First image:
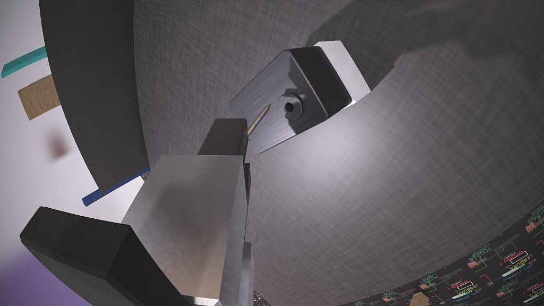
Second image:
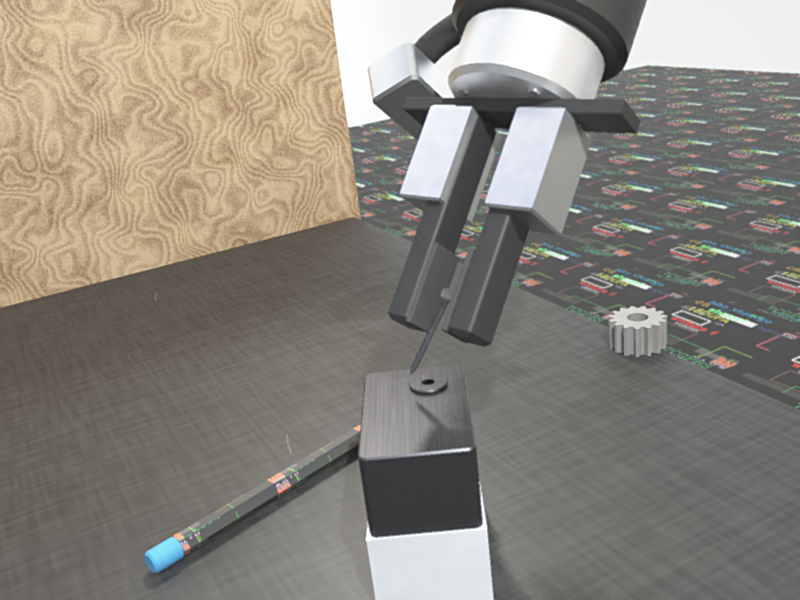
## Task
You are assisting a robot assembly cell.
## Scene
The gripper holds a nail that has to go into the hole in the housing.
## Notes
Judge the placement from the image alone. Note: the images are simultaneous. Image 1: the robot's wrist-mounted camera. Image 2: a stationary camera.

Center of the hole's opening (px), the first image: (289, 107)
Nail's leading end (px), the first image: (271, 103)
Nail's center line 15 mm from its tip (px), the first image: (255, 123)
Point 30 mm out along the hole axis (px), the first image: (252, 125)
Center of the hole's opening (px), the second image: (428, 382)
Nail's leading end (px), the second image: (410, 374)
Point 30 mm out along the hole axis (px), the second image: (420, 317)
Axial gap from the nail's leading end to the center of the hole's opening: 0.0066 m
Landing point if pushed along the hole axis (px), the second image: (412, 388)
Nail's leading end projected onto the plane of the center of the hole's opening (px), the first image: (278, 100)
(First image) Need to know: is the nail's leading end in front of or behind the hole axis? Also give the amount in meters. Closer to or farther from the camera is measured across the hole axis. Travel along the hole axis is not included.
Behind, 0.0055 m
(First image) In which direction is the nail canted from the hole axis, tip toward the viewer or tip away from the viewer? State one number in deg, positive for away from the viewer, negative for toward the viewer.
-21
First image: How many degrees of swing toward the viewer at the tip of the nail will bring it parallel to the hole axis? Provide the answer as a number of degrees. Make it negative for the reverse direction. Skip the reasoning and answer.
-21
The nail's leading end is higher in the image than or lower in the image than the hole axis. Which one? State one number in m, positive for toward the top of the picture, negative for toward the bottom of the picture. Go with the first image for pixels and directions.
0.0062
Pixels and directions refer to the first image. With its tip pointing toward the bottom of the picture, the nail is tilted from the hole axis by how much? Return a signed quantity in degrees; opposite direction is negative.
-26
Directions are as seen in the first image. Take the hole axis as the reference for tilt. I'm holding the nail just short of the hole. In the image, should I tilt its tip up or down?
Down
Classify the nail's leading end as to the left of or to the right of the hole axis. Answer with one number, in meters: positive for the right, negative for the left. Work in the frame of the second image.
-0.0070
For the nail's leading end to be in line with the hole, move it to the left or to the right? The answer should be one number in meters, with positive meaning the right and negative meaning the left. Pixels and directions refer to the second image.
0.0070
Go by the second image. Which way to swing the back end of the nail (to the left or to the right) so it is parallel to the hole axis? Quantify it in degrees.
Left, 22°
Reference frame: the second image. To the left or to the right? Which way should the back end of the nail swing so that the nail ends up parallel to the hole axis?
Left
